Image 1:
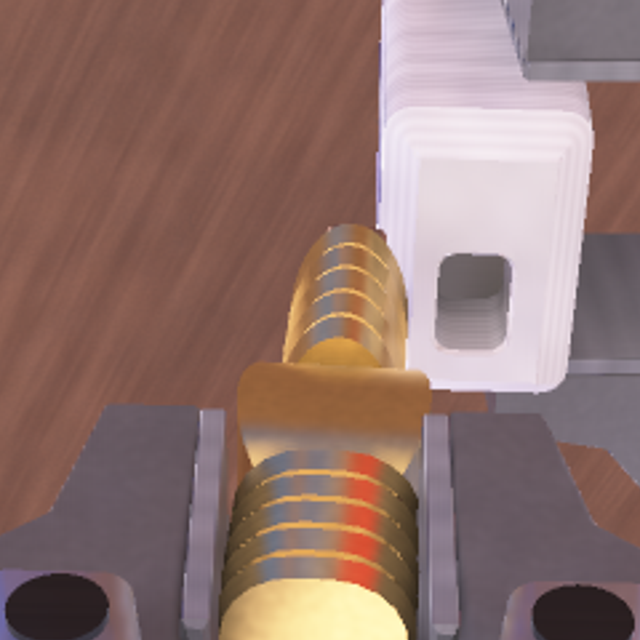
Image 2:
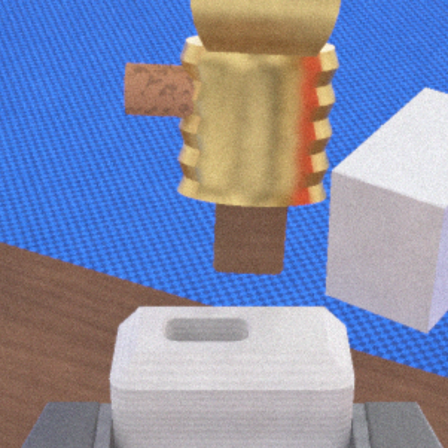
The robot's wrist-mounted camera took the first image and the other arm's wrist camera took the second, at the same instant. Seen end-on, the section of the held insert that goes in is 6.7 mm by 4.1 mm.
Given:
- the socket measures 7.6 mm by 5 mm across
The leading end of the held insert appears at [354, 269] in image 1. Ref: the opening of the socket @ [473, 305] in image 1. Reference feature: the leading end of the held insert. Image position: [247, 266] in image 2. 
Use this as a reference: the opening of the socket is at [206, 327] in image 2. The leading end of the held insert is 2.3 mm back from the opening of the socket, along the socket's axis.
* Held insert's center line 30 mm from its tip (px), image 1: [327, 532]
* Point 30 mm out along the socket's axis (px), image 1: [486, 584]
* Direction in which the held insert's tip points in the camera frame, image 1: [0.05, -0.63, 0.77]
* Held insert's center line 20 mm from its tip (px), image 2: [260, 43]
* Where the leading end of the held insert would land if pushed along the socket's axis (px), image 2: [247, 288]
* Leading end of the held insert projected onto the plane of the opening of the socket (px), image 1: [355, 251]
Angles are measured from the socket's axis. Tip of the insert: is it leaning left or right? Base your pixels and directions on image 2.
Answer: Left.
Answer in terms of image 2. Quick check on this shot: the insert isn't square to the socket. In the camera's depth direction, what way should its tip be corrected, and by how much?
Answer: Away from the camera, 2.0°
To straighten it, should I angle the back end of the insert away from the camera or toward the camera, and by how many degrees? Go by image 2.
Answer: Toward the camera, 2.0 degrees
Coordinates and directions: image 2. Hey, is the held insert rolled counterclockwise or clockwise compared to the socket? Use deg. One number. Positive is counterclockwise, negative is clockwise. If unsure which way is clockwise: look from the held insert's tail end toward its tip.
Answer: 0.0
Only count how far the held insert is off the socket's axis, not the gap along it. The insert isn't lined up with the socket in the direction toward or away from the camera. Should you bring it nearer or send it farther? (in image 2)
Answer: Nearer
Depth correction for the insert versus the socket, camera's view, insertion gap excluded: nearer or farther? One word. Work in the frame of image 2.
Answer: nearer
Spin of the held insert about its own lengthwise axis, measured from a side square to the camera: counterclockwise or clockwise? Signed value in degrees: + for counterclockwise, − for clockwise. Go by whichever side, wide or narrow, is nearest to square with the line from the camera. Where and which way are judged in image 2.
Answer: 2.0
